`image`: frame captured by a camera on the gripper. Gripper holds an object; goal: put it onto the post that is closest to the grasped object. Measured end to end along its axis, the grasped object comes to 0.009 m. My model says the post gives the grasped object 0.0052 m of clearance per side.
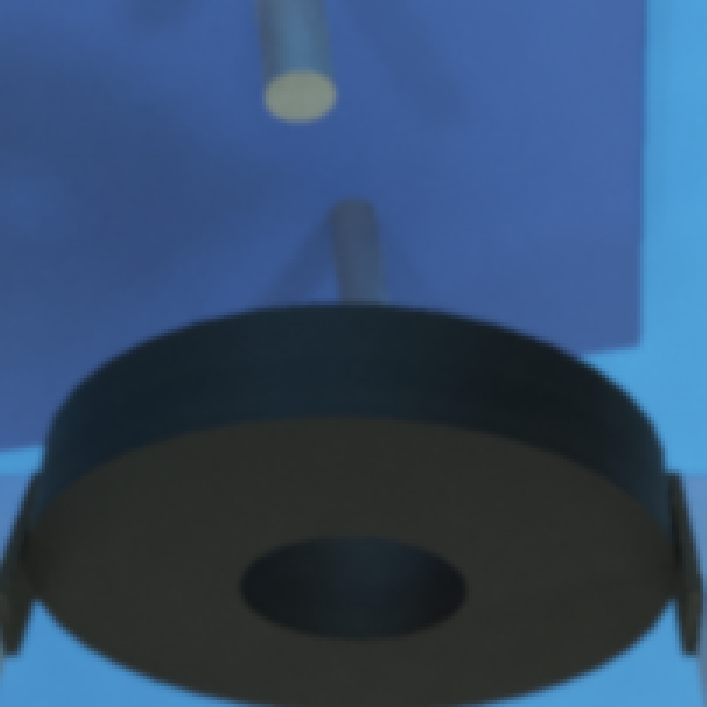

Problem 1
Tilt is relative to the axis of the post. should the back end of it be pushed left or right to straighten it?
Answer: right

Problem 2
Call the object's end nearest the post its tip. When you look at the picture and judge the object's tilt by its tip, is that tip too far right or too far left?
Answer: The tip is too far right.

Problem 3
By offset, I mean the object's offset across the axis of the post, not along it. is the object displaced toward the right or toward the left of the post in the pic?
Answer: toward the right

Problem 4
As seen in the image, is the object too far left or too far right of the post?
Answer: Too far right
